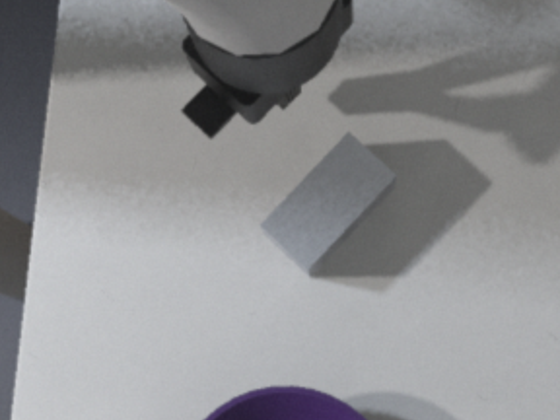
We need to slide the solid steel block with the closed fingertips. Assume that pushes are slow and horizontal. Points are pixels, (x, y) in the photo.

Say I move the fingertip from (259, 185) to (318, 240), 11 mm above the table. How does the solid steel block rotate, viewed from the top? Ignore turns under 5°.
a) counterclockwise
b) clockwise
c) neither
a
